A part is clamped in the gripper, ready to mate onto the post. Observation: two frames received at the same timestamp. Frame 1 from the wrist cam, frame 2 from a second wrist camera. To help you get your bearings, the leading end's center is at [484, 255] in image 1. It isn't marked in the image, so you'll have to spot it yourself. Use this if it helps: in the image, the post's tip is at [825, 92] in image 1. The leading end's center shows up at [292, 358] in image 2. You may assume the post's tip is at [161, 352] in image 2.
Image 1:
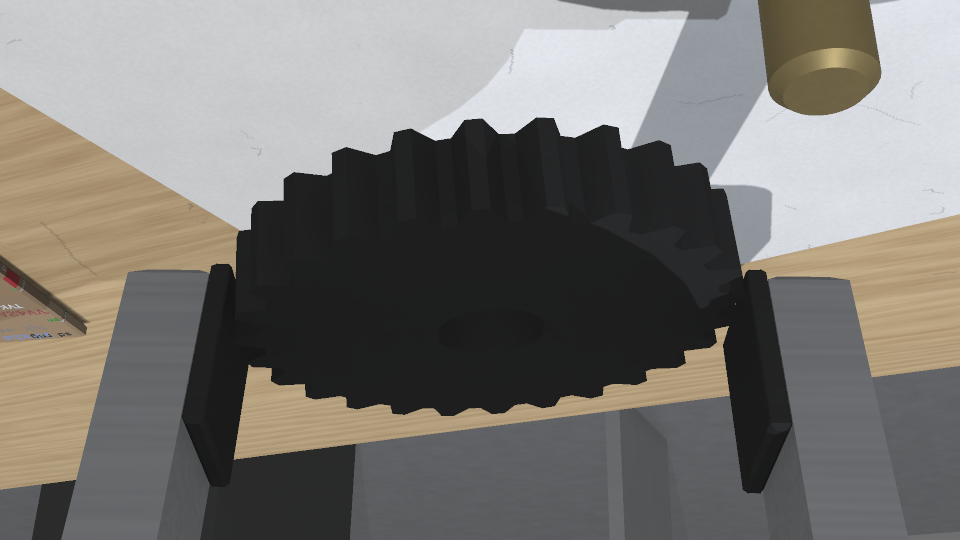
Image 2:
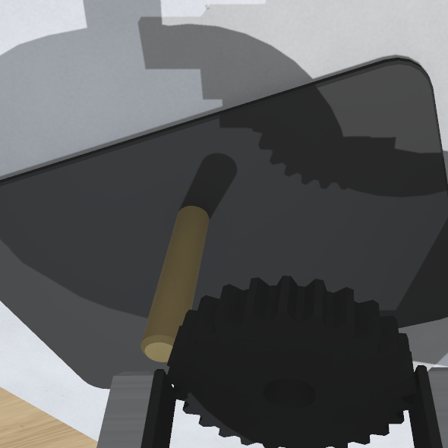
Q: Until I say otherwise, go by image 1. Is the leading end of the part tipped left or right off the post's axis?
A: left
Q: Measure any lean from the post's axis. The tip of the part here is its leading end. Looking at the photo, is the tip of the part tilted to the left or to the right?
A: To the left.
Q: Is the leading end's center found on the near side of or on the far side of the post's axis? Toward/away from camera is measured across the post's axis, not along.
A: far side
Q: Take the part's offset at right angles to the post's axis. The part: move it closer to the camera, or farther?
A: Closer
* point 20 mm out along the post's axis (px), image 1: [856, 306]
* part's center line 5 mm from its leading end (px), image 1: [489, 305]
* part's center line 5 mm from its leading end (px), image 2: [290, 381]
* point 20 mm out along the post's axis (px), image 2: [139, 441]
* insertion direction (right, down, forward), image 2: [-0.02, -0.62, 0.78]
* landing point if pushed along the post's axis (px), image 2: [292, 316]
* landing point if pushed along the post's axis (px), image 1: [486, 159]
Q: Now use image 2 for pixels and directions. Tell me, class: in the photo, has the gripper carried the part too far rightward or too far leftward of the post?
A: It has carried it too far rightward.
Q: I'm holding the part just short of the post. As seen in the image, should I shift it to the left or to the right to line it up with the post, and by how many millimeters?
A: To the left, 27 mm
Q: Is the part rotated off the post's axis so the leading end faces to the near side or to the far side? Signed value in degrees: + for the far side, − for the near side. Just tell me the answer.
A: -1
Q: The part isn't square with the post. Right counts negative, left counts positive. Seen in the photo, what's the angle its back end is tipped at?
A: 5°
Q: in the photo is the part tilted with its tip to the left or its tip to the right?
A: right
